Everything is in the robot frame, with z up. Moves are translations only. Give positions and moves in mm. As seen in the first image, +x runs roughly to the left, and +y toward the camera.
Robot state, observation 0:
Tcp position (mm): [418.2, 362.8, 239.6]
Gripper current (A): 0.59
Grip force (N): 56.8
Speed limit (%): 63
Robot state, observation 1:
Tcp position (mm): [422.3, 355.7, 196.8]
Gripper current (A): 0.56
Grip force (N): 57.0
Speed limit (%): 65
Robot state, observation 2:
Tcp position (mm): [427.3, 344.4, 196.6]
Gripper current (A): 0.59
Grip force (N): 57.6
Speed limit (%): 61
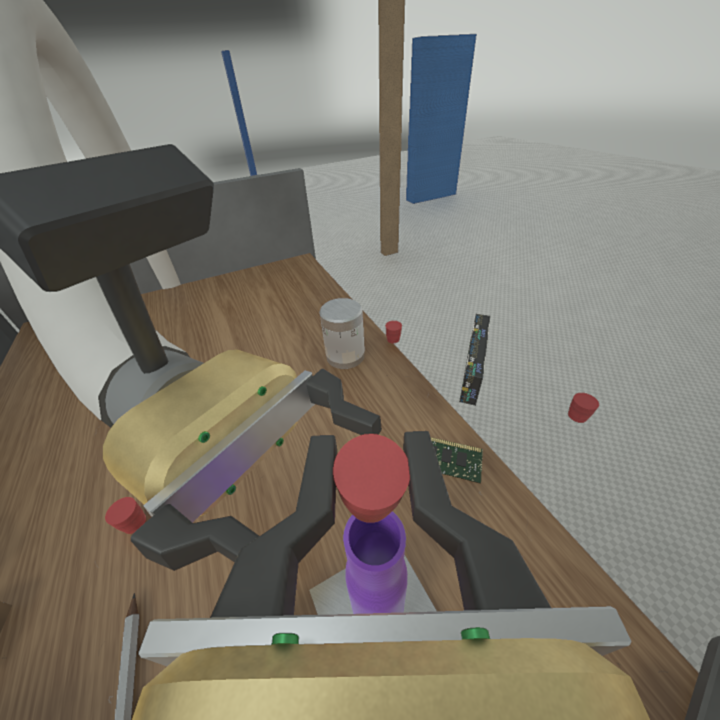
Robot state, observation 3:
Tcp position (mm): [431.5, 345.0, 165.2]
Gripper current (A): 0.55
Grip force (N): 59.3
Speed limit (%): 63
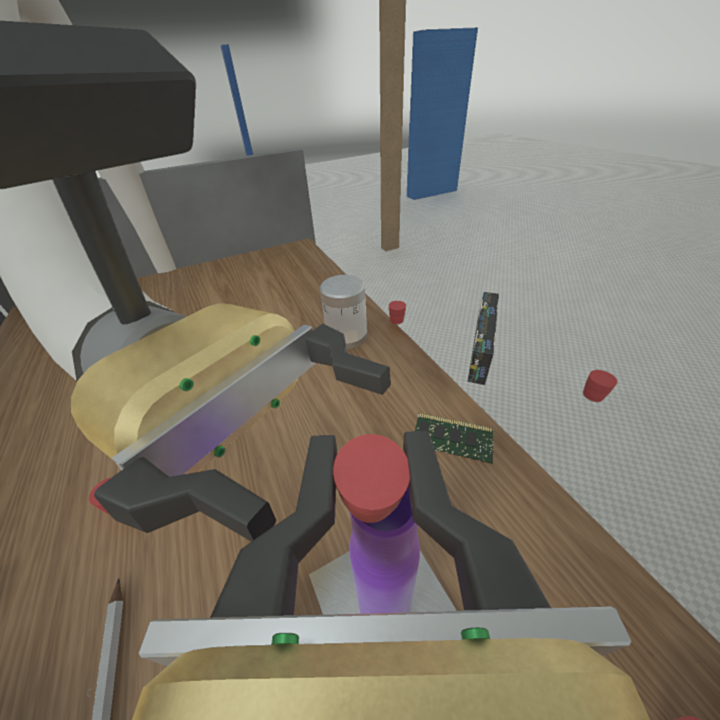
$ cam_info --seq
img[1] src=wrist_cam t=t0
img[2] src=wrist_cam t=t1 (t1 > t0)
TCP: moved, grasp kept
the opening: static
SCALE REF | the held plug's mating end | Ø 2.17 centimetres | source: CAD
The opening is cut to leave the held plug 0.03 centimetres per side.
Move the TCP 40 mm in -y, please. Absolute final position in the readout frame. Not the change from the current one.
[431.5, 305.0, 165.2]

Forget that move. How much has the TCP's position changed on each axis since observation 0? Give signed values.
[13.3, -17.8, -74.4]

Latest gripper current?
0.55 A
